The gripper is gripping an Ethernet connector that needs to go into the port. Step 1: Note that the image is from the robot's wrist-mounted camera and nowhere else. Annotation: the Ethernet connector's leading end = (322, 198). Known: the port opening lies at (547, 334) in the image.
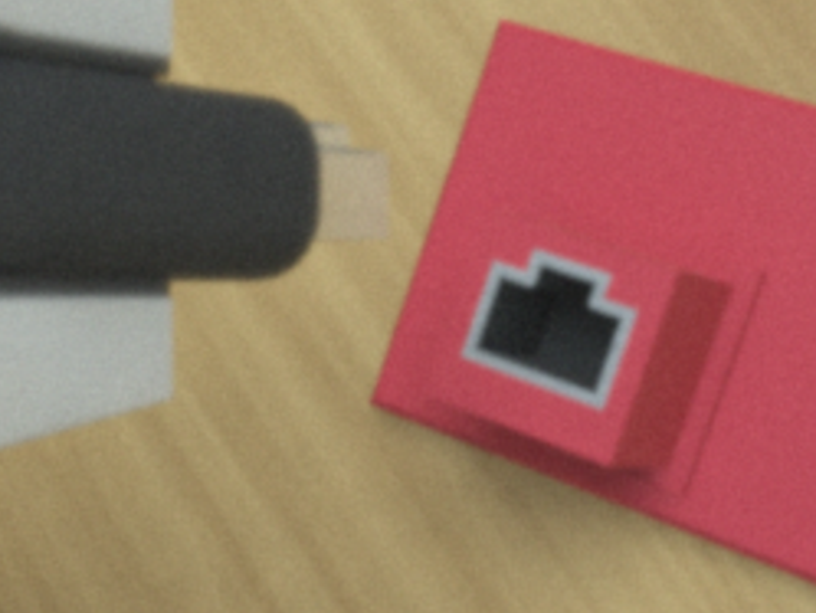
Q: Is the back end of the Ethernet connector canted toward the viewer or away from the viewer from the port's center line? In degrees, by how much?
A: away, 1°
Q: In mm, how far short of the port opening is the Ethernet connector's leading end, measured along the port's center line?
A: 35 mm
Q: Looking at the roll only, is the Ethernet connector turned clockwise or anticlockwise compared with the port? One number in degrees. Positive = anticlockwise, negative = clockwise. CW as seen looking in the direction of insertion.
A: 19
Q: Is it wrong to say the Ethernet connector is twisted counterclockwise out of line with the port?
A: No
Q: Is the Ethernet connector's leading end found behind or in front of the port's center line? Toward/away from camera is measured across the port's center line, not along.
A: behind
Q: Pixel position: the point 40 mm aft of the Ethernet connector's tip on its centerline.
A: (13, 173)
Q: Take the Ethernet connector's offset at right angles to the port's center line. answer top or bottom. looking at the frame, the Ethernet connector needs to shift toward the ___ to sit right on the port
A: bottom
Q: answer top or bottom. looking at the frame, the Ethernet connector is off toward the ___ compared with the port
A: top
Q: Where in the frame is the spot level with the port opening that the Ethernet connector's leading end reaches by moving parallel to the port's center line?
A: (501, 241)
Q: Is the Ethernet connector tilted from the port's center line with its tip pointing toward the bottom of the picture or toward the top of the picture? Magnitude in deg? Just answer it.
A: up, 4°
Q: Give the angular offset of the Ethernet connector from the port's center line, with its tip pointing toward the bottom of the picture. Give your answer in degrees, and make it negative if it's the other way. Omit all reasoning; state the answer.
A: -4
